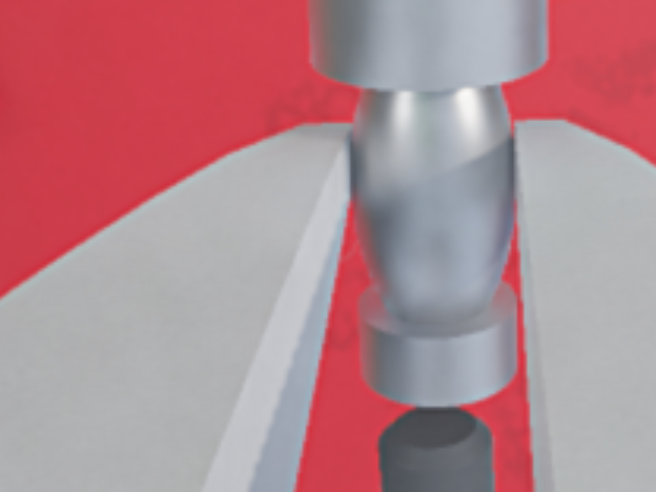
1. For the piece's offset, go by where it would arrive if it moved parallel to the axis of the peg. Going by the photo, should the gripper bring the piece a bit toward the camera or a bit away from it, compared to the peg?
A bit toward the camera, 4 mm.

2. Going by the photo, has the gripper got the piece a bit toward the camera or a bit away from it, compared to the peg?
A bit away from the camera, 4 mm.

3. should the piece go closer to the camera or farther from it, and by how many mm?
closer to the camera, 4 mm

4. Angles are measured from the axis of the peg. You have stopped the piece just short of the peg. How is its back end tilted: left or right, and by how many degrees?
Right, 2°

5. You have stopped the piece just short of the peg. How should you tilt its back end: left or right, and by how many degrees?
Left, 2°

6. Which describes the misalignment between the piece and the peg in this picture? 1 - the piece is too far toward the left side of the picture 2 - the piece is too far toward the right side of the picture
2

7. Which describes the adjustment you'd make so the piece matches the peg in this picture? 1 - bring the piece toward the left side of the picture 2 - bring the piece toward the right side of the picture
1

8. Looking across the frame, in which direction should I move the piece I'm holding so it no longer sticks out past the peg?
To the left.
